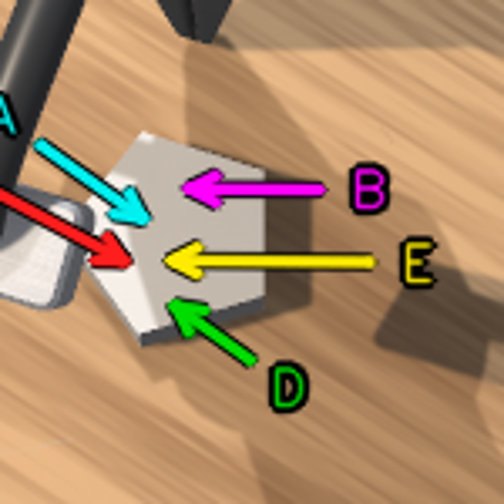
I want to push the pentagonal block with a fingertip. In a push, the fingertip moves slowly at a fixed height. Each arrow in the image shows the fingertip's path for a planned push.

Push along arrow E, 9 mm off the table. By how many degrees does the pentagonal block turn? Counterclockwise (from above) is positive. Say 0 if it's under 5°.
-24

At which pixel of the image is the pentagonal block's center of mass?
(175, 240)

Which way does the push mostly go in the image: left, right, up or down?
left
